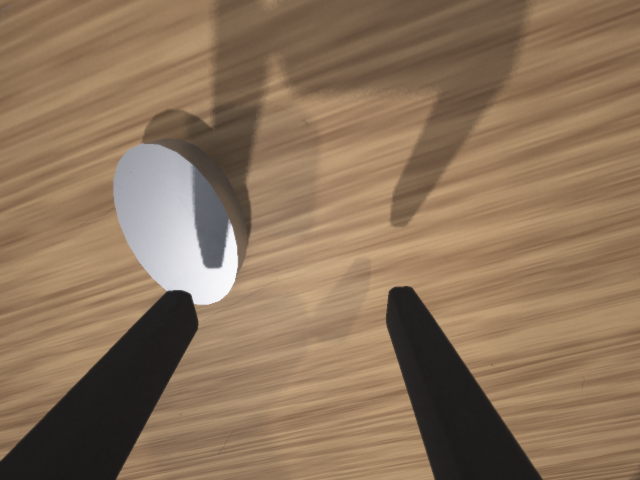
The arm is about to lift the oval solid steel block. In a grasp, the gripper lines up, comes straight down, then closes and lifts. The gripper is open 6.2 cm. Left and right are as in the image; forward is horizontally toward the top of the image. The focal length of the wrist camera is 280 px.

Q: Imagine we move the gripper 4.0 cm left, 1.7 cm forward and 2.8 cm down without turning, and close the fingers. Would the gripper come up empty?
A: No.

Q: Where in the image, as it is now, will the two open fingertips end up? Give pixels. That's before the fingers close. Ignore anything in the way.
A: [111, 228] and [271, 225]
